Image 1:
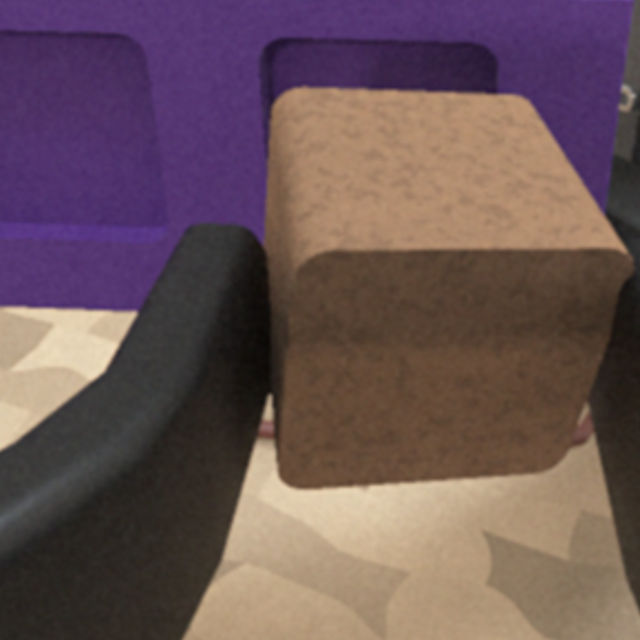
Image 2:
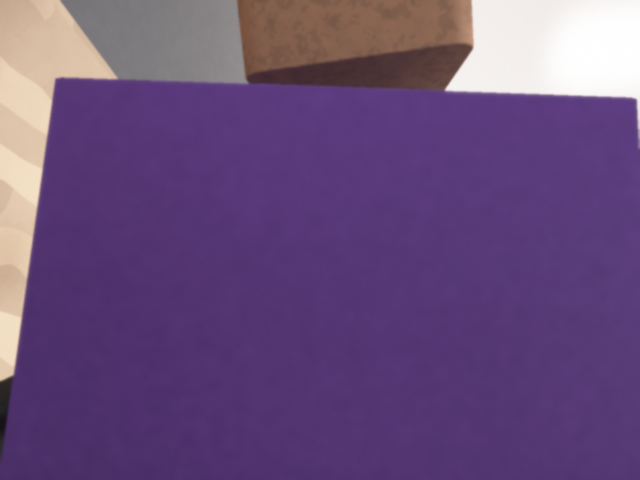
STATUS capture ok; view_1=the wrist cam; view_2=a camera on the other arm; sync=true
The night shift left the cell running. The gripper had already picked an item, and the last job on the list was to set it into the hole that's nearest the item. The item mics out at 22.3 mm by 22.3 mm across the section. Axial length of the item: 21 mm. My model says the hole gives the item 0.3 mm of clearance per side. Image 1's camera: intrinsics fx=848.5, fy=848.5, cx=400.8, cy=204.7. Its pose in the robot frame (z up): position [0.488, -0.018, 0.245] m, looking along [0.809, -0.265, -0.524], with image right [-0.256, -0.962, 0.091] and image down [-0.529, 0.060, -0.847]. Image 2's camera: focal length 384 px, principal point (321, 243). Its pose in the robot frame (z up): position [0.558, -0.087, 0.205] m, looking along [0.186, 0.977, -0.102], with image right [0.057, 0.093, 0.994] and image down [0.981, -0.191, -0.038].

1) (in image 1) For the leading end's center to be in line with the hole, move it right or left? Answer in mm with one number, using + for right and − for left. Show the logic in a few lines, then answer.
Leading end at (393, 204), hole at (378, 152)
Gap along the axis ≈ 11.2 mm
Pushed straight in, it lands at (400, 153)
Its miss has a component of 21.9 px right
Scale that way ≈ 9.99 px/mm
Offset = 21.9 / 9.99 = 2.2 mm
So: -2.2

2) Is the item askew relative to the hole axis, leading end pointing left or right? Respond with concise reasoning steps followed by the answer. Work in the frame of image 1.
Leading end at (393, 204)
20 mm back along its center line: (444, 367)
If it were straight, that would be at (376, 339)
The difference has a component of 73.4 px right
At about 14.6 px/mm, that's 73.4 / 14.6 = 5.0 mm
Its rear end leans asin(5.0 / 20) = 14° that way, so its leading end points left
So: Left

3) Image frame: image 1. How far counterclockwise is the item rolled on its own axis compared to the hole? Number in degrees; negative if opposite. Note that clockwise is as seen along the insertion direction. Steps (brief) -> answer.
Across its leading end, its midline runs from (266, 203) to (513, 205)
Matched to the hole, that would run from (266, 216) to (515, 193)
So it's rolled about 7° clockwise
So: -7

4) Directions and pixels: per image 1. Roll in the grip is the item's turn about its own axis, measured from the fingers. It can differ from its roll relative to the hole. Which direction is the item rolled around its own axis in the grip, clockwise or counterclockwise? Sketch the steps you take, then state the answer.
Across its leading end, its midline runs from (266, 203) to (513, 205)
Square in the fingers, that would run from (266, 217) to (515, 191)
So it's rolled about 8° clockwise
So: Clockwise

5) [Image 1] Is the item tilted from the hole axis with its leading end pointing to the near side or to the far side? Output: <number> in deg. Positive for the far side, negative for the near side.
-6

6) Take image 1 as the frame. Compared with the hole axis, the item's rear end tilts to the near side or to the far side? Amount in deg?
6° to the far side

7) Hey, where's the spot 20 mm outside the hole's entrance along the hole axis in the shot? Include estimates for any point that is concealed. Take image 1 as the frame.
(359, 253)

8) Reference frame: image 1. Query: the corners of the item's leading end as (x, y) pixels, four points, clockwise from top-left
(272, 85), (540, 95), (489, 298), (260, 303)

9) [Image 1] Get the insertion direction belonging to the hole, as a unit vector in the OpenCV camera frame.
[0.05, -0.46, 0.89]

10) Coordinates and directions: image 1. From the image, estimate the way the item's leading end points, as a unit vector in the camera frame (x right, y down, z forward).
[-0.18, -0.57, 0.80]

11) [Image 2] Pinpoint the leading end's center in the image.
(358, 90)

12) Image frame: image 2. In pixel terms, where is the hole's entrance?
(354, 185)

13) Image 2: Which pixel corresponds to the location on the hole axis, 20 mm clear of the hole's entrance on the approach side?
(360, 35)

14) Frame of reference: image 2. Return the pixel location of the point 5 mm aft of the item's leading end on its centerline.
(355, 46)

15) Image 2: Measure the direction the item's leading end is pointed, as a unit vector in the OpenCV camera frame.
[0.09, 0.99, 0.11]

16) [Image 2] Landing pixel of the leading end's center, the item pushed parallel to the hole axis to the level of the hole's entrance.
(355, 180)

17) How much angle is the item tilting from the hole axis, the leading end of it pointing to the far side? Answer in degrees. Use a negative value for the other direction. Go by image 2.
14

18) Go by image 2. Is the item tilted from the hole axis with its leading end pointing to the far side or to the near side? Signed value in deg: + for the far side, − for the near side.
14
